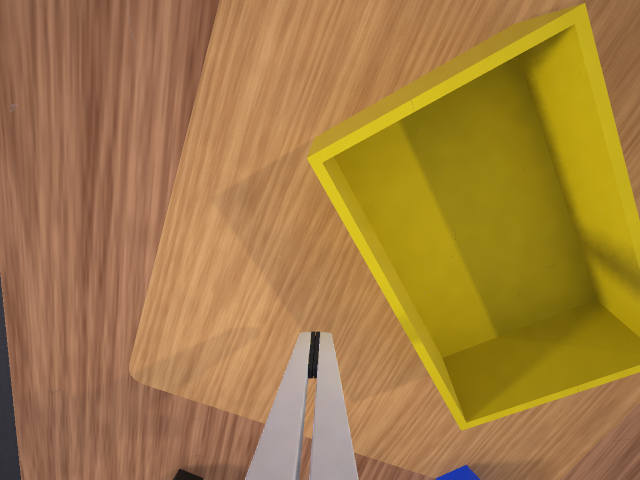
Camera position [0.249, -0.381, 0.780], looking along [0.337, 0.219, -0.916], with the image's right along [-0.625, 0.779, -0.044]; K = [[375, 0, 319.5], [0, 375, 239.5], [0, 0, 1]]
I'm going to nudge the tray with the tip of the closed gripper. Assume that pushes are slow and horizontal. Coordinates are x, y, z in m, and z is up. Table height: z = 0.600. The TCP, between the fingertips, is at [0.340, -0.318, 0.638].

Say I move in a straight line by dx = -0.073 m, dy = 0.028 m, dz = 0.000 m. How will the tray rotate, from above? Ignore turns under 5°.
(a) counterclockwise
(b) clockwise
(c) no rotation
c

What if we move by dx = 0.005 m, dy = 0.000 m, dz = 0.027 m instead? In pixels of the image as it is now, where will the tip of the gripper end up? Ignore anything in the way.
[304, 386]

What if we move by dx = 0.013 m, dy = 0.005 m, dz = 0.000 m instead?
[307, 359]

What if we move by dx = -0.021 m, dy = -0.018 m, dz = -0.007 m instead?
[314, 275]

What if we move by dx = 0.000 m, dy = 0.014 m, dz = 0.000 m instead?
[338, 351]
